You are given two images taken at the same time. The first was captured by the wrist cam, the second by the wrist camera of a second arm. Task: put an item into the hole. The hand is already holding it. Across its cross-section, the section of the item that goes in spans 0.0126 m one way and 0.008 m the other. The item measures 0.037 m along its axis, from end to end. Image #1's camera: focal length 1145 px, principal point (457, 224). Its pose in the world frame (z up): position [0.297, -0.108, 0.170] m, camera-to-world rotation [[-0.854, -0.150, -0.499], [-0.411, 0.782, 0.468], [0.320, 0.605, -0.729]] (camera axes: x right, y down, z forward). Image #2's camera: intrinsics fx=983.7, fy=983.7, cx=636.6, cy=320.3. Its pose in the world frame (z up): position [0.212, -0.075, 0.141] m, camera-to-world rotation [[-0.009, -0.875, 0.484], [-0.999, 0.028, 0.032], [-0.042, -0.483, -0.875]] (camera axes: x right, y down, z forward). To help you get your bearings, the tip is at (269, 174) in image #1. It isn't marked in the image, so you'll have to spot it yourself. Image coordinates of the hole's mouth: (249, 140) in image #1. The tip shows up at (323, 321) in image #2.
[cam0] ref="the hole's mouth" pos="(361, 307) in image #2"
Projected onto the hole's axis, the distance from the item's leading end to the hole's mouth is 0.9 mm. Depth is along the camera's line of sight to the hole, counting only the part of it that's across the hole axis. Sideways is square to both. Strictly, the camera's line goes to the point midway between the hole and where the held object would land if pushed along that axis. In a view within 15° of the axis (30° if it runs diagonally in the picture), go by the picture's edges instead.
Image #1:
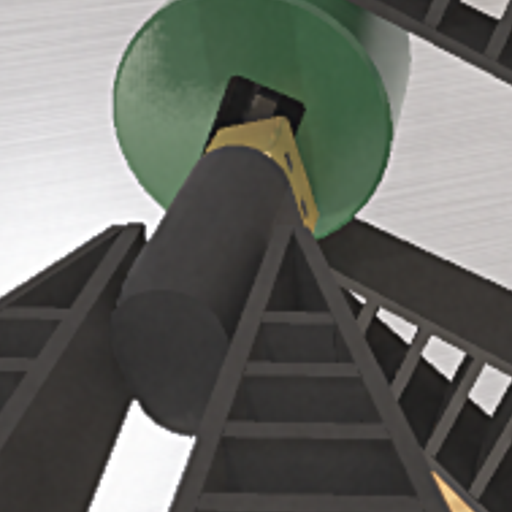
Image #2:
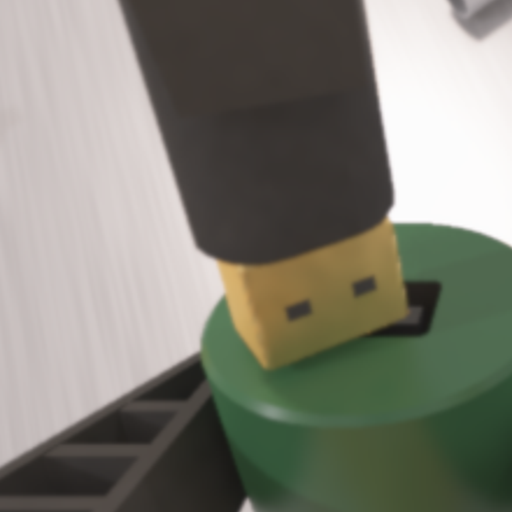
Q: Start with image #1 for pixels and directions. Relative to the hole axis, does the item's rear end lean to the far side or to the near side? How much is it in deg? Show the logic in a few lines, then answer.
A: If it were straight, the item would be seen about 27° from end-on
It's seen about 27° from end-on
Its rear end leans 27 - 27 = 0°
Answer: 0°
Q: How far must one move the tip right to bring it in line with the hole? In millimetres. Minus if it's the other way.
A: -3.5
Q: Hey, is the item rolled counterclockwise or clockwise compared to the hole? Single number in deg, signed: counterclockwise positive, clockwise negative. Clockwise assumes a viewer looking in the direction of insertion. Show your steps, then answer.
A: Across its tip, its midline runs from (234, 181) to (303, 167)
Matched to the hole, that would run from (234, 159) to (303, 188)
So it's rolled about 37° counterclockwise
Answer: 37
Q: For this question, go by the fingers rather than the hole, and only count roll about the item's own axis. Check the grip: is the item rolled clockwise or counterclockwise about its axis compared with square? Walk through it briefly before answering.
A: Across its tip, its midline runs from (234, 181) to (303, 167)
Square in the fingers, that would run from (233, 173) to (305, 175)
So it's rolled about 14° counterclockwise
Answer: Counterclockwise
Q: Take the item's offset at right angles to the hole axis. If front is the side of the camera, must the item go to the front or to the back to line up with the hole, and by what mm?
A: To the front, 2.1 mm.
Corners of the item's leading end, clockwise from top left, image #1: (216, 129), (286, 114), (320, 217), (252, 230)
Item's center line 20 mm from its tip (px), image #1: (227, 262)
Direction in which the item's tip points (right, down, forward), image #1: [0.05, -0.45, 0.89]
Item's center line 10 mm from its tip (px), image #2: (299, 220)
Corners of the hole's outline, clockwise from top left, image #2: (300, 280), (444, 280), (428, 337), (272, 337)
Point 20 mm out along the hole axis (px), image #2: (318, 95)
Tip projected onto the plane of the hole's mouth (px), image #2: (325, 330)
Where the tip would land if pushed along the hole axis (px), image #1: (270, 170)
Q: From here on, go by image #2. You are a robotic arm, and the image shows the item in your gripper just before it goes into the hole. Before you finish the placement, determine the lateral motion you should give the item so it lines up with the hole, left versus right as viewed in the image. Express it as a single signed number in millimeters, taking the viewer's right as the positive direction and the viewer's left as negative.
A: +3.4 mm
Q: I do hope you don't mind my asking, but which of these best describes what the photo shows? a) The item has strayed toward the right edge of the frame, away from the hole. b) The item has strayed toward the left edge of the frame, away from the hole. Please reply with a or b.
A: b
